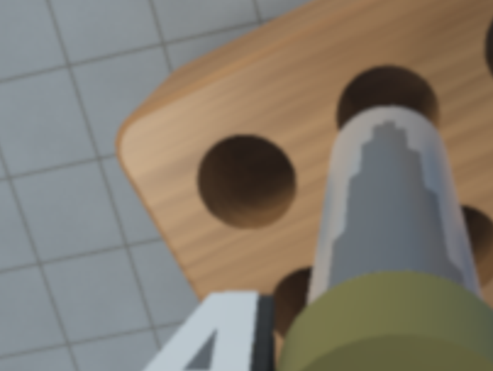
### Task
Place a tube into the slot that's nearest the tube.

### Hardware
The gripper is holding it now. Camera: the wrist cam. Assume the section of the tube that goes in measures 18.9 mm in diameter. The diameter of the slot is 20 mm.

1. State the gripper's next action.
It's lined up and straight, so push it straight in.
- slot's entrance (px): (387, 116)
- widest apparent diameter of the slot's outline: 104 px
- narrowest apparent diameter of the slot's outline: 101 px
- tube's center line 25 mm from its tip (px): (390, 215)
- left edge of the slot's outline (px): (335, 115)
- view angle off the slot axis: 14°
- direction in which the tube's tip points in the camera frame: [0.05, -0.33, 0.94]
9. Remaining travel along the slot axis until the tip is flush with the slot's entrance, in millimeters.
Unclear when looking along the axis: roughly 27 to 46 mm. A look from the side would help.
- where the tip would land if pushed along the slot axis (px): (386, 116)
